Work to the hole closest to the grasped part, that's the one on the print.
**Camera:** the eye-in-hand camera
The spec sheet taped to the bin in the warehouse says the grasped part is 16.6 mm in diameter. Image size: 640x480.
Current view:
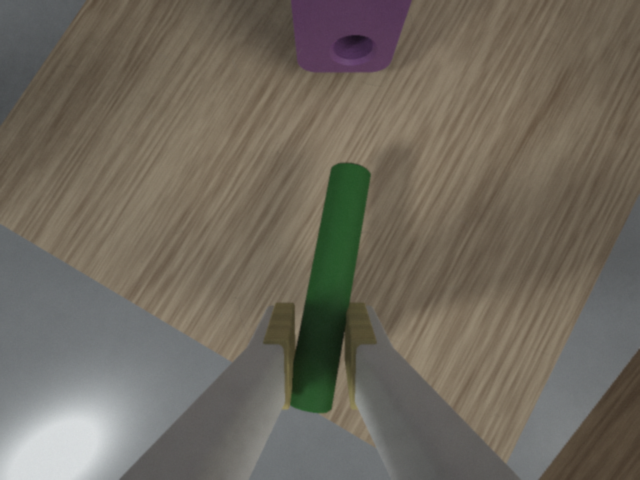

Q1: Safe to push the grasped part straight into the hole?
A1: No. Tilt the grasped part's tail end 10° right and 8° to the far side, pivoting on its leading end. Move the grasped part 1.3 mm right and 1.8 mm to the far side. Then push it straight in.
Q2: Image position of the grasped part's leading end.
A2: (351, 170)
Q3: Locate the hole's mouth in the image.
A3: (353, 51)
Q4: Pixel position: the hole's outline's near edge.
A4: (353, 37)
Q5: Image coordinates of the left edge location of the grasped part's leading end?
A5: (333, 168)
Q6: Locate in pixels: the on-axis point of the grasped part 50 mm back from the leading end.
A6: (329, 291)
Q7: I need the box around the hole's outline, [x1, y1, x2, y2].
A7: [333, 38, 373, 63]
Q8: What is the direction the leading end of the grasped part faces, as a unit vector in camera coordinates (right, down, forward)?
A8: [0.18, -0.96, 0.21]
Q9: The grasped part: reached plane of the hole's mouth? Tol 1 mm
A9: No
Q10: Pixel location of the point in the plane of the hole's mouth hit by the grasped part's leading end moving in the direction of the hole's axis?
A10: (350, 48)
